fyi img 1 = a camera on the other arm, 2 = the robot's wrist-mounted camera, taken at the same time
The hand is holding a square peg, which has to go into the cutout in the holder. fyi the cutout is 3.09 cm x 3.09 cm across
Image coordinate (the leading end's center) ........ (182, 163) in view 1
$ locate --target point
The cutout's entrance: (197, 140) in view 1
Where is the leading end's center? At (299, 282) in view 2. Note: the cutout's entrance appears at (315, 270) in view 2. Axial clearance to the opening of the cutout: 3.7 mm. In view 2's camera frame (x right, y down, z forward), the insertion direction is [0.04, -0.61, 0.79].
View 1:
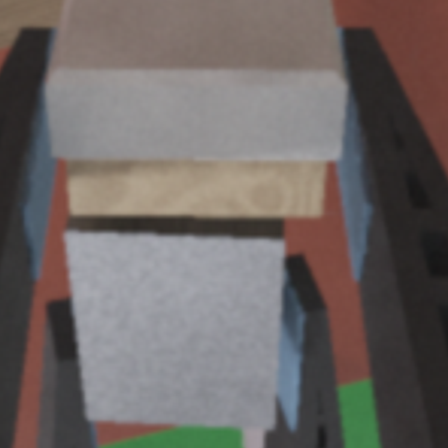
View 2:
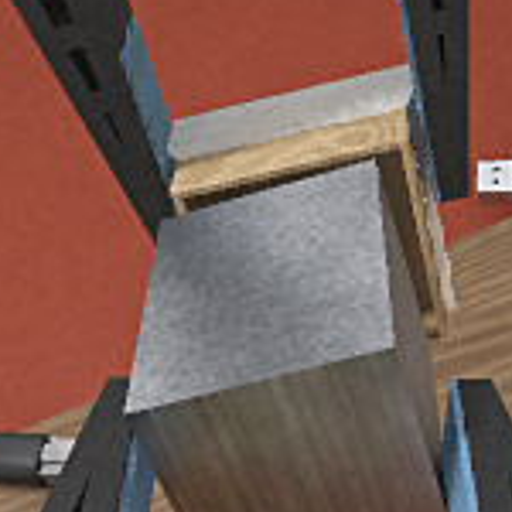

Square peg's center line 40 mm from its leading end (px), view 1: (187, 337)
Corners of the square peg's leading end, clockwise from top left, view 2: (160, 220), (375, 158), (428, 340), (233, 389)
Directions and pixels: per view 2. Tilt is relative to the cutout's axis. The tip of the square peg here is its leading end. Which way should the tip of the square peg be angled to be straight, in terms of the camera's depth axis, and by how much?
Away from the camera, 2°
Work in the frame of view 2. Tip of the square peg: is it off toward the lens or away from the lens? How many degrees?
Toward the lens, 2°
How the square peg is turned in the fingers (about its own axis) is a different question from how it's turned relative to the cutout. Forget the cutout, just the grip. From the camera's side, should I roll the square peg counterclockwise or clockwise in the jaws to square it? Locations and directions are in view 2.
clockwise
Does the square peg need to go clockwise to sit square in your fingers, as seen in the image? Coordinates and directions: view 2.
Yes
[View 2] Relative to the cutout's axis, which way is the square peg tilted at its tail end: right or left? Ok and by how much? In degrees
Right, 1°
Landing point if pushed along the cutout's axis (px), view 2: (300, 269)
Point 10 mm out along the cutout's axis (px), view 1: (197, 192)
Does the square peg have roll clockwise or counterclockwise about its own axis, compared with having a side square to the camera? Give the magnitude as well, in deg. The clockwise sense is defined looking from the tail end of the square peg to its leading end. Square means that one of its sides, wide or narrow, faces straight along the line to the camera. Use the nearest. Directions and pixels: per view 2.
Counterclockwise, 18°
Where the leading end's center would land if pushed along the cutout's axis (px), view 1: (182, 143)
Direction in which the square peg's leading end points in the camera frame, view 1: [-0.01, -0.80, -0.59]
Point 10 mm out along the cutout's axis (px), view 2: (315, 306)
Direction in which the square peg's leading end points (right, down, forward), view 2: [0.02, -0.64, 0.77]
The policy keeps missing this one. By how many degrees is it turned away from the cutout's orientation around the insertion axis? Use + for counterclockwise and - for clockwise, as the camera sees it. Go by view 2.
3°
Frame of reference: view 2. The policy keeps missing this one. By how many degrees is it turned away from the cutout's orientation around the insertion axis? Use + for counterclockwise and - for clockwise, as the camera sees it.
3°
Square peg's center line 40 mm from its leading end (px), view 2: (298, 466)
